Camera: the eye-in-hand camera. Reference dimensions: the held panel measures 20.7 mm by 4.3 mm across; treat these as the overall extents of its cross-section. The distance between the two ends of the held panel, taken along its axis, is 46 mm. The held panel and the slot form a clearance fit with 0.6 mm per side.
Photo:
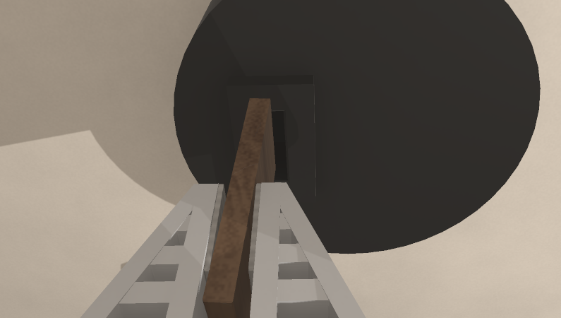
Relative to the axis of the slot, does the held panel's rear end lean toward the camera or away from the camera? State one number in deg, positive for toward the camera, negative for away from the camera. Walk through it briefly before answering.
If it were straight, the held panel would be seen about 35° from end-on
It's seen about 43° from end-on
Its rear end leans 43 - 35 = 8° away from the camera, so its tip points toward the camera
Answer: -8
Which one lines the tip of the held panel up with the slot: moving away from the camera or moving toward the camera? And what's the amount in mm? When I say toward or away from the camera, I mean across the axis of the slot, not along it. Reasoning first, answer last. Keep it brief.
Tip at (263, 134), slot at (274, 148)
Gap along the axis ≈ 10.7 mm
Pushed straight in, it lands at (267, 109)
Its miss has a component of 37.9 px toward the camera
Scale that way ≈ 3.34 px/mm
Offset = 37.9 / 3.34 = 11.3 mm
Answer: 11.3 mm away
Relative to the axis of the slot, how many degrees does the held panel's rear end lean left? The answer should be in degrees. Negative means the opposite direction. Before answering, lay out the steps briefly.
Tip at (263, 134)
30 mm back along its center line: (242, 247)
If it were straight, that would be at (248, 232)
The difference has a component of 4.4 px left
At about 5.71 px/mm, that's 4.4 / 5.71 = 0.8 mm
Its rear end leans asin(0.8 / 30) = 2° that way, so its tip points right
Answer: 2
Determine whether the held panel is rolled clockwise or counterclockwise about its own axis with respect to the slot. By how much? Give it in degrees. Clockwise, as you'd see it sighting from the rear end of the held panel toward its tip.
1° clockwise
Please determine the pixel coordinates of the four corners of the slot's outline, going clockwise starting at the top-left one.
(260, 112), (283, 112), (287, 181), (267, 182)
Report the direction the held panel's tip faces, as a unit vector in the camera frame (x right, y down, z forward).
[0.07, -0.69, 0.72]
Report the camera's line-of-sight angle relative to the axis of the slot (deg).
36
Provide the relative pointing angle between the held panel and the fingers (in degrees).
7
